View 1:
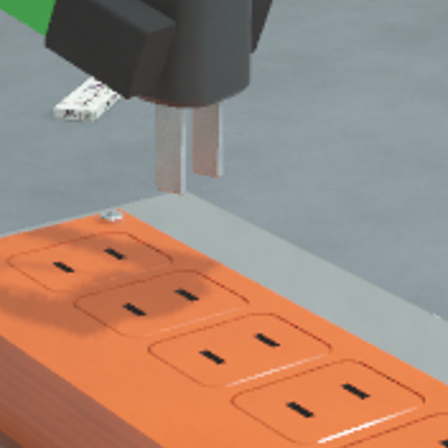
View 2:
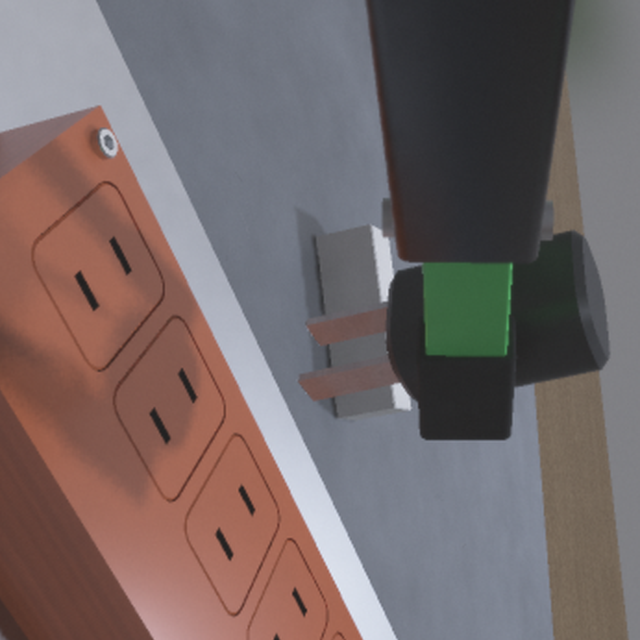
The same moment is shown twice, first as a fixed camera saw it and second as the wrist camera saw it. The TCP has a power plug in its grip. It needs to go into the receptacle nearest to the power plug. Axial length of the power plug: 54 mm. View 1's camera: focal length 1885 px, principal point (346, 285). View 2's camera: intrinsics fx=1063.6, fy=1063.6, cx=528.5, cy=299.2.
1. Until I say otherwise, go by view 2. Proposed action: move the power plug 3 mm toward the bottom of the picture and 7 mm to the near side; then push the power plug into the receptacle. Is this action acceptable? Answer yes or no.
No. Turn the power plug 20.7° clockwise, as seen from its back end. Then make that move, and guide it straight in.
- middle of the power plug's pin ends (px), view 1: (189, 183)
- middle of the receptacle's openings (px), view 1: (160, 302)
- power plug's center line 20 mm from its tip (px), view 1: (189, 86)
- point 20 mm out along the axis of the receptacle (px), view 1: (158, 210)
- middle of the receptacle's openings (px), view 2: (174, 405)
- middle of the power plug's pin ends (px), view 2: (308, 360)
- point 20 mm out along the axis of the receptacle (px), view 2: (274, 385)
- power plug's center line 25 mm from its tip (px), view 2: (437, 331)
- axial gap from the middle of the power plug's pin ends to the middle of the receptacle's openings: 24 mm
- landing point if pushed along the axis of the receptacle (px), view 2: (190, 383)
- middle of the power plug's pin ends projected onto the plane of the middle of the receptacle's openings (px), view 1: (191, 294)

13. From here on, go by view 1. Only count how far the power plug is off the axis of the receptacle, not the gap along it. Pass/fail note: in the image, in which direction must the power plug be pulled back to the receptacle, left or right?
Left
